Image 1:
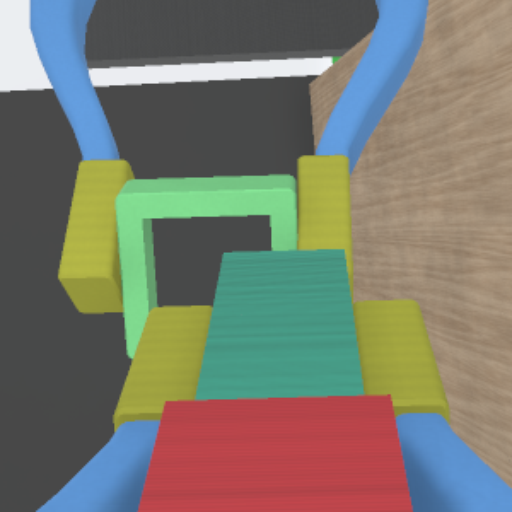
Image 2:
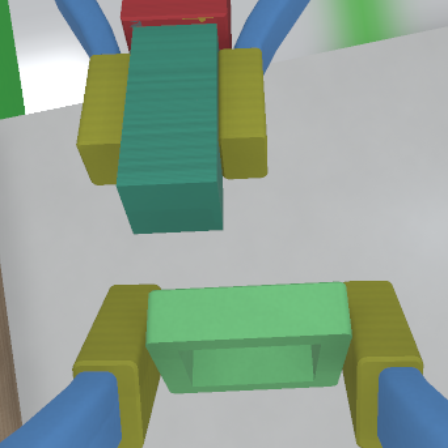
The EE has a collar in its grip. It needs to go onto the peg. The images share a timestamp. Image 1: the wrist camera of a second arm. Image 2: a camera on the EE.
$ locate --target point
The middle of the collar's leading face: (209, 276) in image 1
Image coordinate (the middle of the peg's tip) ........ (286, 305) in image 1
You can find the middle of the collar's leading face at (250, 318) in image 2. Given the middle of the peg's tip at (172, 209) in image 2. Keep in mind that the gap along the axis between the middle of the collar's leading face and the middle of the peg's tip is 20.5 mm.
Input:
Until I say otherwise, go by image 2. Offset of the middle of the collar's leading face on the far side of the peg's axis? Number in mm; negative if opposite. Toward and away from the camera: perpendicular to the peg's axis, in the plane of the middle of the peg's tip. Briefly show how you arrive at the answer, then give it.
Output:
Image 2: leading end at (250, 318), peg at (172, 209)
Image 1: leading end at (209, 276), peg at (286, 305)
Let g be the gap along the axis, d the offset away from image 2's camera, and s the offset to the right in image 2
s ≈ 14.3 mm
In image 2 it looks 19.0 mm out along the axis: 0.86 g + 0.5 d - 0.03 s = 19.0
In image 1 it looks 4.7 mm out along the axis: 0.46 g - 0.88 d - 0.12 s = 4.7
Solving: g = 20.6 mm, d = 3.5 mm
Answer: 3.5
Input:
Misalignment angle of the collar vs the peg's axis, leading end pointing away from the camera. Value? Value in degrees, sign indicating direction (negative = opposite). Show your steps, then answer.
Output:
Leading end at (250, 318)
10 mm back along its center line: (251, 376)
If it were straight, that would be at (251, 375)
The difference has a component of 0.7 px away from the camera
At about 1.83 px/mm, that's 0.7 / 1.83 = 0.4 mm
Its rear end leans asin(0.4 / 10) = 2° that way, so its leading end points towards the camera
Answer: -2
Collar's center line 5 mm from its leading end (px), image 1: (212, 265)
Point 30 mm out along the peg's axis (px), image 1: (287, 229)
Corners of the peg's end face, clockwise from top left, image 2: (116, 186), (216, 181), (223, 230), (133, 234)
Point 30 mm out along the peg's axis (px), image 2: (165, 368)
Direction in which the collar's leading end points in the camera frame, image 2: [-0.04, -0.82, 0.57]
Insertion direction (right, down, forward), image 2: [-0.04, -0.80, 0.60]
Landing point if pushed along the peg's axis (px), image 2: (246, 218)
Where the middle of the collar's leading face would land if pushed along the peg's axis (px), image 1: (196, 335)
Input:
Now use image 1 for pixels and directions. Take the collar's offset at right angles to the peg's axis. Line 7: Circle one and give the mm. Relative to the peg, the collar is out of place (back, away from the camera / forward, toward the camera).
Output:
Back, away from the camera, 6.8 mm
